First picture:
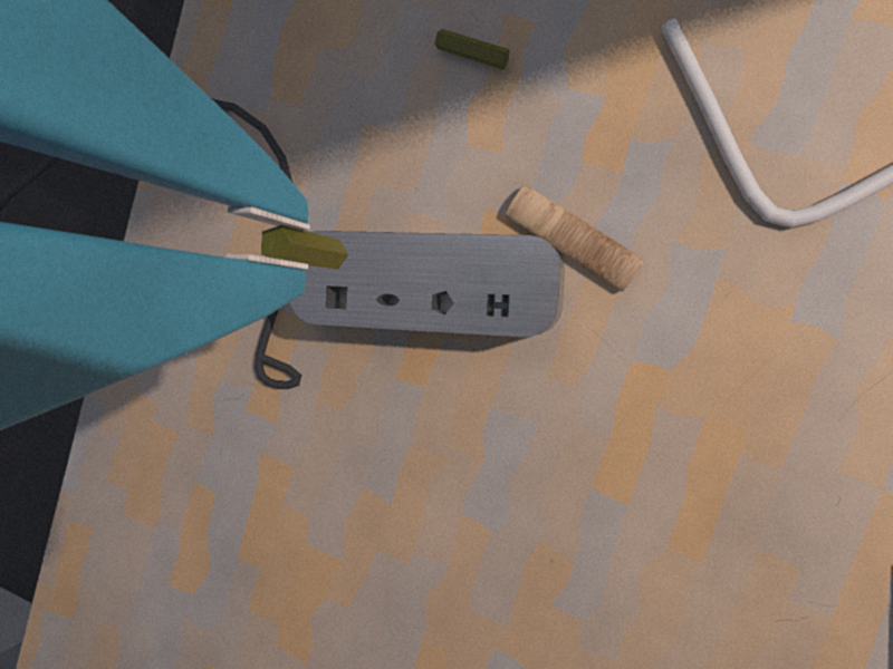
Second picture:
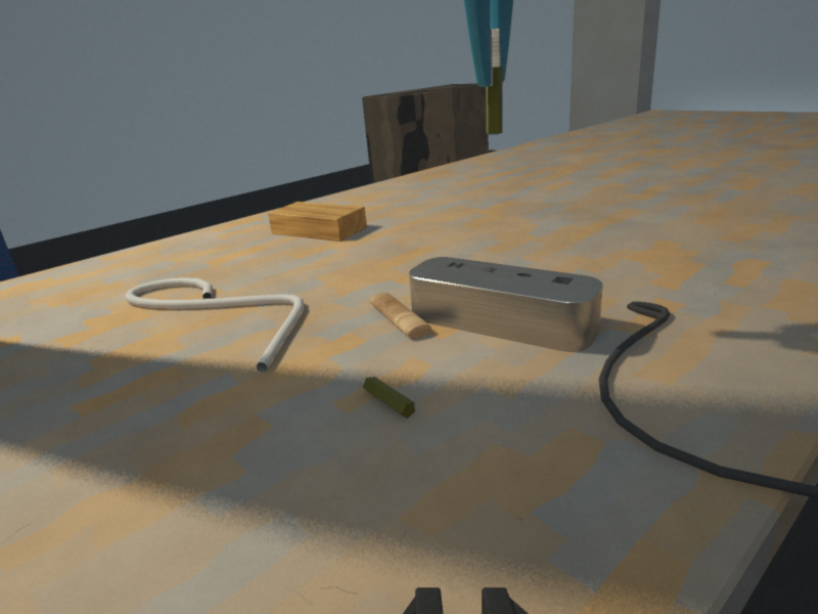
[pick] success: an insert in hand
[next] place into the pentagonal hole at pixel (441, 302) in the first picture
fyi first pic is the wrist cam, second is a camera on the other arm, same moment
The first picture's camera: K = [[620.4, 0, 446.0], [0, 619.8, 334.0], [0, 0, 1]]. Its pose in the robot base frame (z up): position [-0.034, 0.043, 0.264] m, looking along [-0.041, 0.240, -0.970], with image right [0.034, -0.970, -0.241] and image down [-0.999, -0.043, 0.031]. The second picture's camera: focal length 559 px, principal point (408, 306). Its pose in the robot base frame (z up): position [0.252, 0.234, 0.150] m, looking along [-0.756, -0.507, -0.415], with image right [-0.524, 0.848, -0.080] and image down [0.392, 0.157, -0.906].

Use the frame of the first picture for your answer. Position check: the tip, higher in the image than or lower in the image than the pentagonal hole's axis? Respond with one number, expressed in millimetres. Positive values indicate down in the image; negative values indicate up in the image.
-10.0
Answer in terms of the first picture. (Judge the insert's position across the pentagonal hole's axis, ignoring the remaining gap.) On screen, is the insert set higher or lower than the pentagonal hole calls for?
higher
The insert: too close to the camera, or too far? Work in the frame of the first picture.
Too far
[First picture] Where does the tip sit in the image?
(334, 254)
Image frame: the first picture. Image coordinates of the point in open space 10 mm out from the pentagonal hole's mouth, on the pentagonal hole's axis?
(435, 302)
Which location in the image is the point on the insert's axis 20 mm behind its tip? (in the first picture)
(299, 247)
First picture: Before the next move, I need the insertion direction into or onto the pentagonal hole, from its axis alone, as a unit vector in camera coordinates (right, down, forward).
[0.24, -0.03, 0.97]
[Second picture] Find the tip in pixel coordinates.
(494, 133)
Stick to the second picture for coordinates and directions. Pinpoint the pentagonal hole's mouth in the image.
(488, 269)
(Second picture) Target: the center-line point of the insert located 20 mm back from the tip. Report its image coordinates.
(493, 91)
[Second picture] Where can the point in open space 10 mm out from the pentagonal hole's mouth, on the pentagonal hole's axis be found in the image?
(488, 253)
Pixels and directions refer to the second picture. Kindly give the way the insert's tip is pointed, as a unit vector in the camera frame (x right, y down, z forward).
[0.07, 0.91, 0.40]
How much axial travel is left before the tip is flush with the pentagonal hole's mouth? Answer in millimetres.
79.5 mm
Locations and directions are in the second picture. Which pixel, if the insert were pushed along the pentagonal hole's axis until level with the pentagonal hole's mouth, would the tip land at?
(496, 278)
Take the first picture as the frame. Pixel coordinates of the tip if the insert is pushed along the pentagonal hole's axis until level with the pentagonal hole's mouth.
(418, 273)
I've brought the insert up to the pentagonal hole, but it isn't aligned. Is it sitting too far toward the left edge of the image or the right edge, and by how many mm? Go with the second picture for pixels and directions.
The right edge, 4.2 mm
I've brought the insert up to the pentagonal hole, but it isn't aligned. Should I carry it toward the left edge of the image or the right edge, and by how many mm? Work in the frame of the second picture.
The left edge, 4.2 mm
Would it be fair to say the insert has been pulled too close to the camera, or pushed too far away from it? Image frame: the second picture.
pulled
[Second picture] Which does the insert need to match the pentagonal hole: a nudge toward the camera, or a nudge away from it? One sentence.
It needs a nudge away from the camera.
